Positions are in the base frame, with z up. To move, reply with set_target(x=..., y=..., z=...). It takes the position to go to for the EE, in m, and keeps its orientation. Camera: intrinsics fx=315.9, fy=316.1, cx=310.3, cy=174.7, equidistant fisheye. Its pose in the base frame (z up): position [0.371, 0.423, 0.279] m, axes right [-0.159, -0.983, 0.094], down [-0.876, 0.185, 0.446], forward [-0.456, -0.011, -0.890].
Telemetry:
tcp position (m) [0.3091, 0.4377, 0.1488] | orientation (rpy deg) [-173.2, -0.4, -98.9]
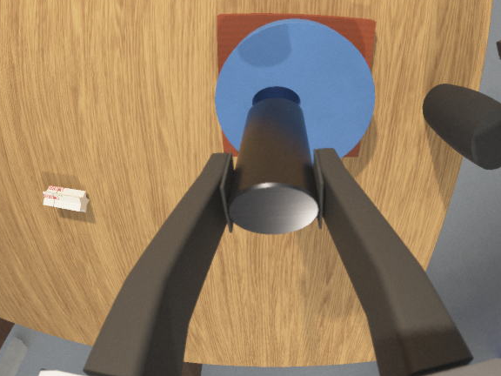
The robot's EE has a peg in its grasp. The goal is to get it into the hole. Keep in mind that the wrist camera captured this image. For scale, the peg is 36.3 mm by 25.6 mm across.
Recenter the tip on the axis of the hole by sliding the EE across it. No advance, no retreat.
set_target(x=0.3038, y=0.4385, z=0.1482)

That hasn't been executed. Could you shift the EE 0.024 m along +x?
set_target(x=0.3331, y=0.4377, z=0.1488)
